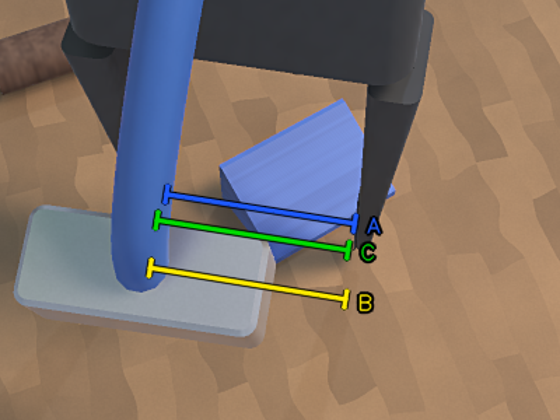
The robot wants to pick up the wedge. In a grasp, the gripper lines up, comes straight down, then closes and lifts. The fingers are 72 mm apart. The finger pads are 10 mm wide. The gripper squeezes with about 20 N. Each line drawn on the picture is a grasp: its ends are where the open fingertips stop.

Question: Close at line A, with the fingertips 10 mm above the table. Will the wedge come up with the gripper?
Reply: No
